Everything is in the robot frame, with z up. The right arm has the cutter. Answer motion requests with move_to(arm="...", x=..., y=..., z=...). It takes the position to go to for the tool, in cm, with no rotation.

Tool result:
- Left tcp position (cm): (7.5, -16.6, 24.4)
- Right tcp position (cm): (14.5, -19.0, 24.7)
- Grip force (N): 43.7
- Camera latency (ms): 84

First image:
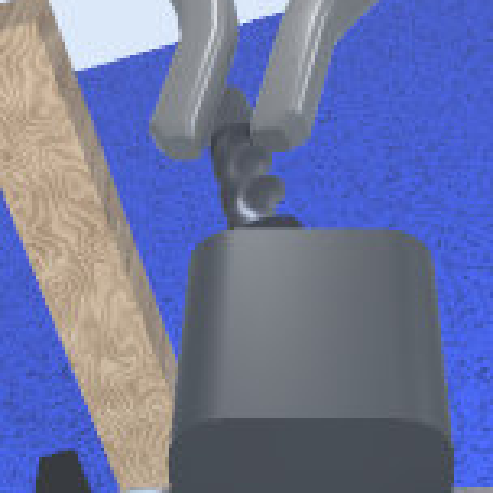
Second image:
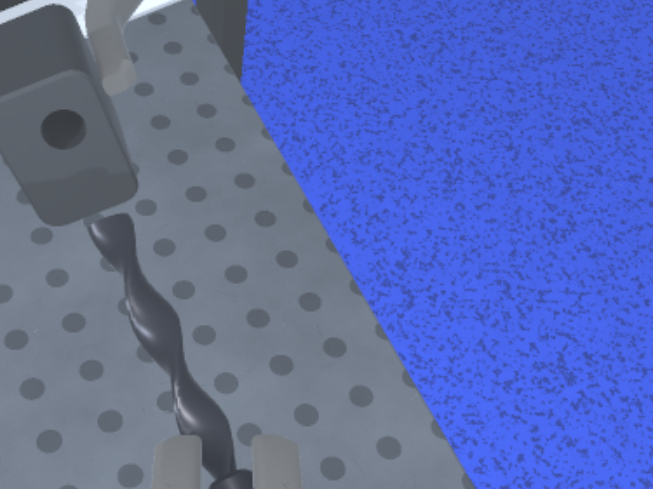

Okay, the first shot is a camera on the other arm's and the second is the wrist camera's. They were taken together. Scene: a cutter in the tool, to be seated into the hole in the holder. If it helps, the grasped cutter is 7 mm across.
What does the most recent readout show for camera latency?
84 ms
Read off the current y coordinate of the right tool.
-19.0 cm
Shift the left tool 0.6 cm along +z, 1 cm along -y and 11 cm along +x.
move_to(arm="left", x=18.5, y=-17.6, z=25.0)
